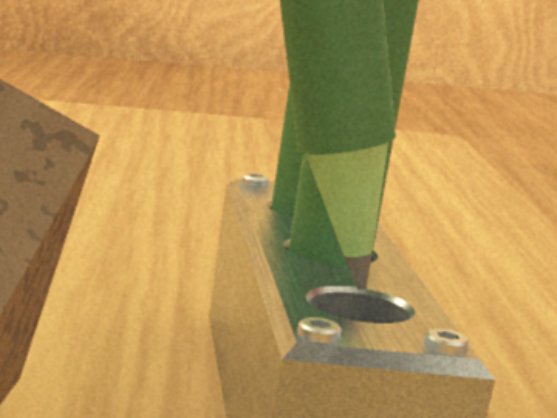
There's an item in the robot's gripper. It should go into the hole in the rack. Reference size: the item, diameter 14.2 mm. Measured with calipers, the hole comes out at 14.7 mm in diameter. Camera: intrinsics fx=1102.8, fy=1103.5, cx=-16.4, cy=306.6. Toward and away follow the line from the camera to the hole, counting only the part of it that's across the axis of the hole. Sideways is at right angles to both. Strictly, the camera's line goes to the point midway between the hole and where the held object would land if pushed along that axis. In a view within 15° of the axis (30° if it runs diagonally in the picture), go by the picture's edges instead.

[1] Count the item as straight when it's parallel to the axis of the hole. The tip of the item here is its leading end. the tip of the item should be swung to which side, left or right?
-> left
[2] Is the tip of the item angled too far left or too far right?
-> Too far right
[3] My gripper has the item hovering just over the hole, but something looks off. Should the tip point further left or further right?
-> Further left.
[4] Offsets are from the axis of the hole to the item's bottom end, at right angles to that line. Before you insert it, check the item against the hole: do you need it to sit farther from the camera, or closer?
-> Closer
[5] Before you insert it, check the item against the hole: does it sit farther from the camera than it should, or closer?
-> Farther
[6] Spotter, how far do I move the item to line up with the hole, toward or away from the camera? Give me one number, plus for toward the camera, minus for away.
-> +4.1 mm
